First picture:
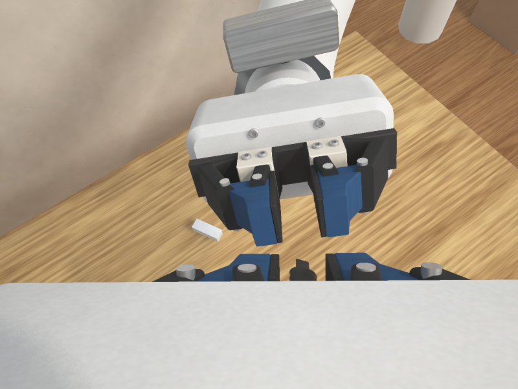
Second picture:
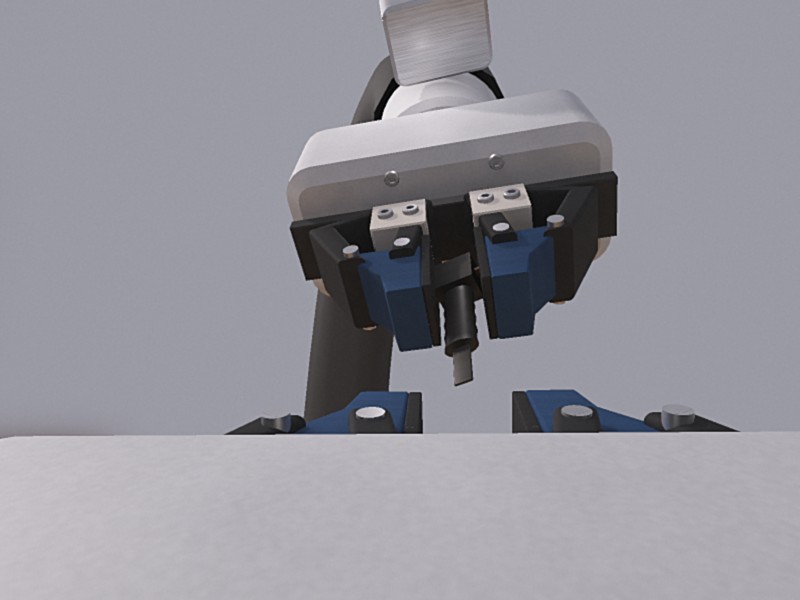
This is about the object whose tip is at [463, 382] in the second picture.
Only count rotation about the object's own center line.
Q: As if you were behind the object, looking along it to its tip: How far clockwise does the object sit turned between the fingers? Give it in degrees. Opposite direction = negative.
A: 16.8
